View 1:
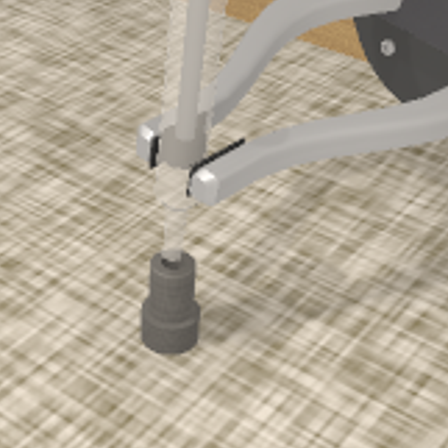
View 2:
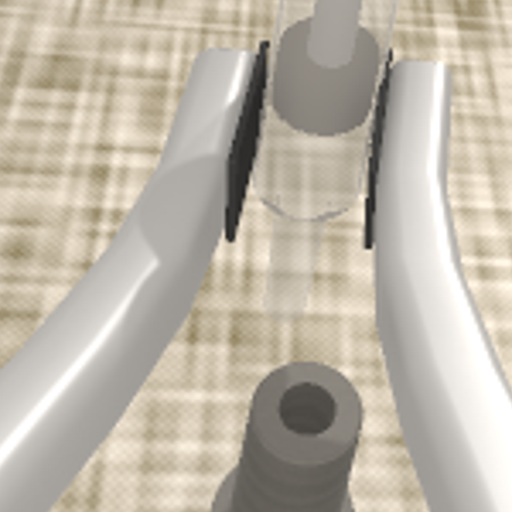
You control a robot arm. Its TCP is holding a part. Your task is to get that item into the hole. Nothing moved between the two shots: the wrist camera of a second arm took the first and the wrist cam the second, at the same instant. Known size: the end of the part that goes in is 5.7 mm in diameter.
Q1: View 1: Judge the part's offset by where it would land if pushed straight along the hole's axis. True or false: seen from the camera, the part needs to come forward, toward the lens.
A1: False
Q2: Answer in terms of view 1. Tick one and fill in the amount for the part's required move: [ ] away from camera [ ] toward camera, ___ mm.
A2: Away from camera, 7.3 mm
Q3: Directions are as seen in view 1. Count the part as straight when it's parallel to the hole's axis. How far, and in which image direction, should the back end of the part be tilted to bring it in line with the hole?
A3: 3° to the left
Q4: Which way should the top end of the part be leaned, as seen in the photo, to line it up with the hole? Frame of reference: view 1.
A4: Left
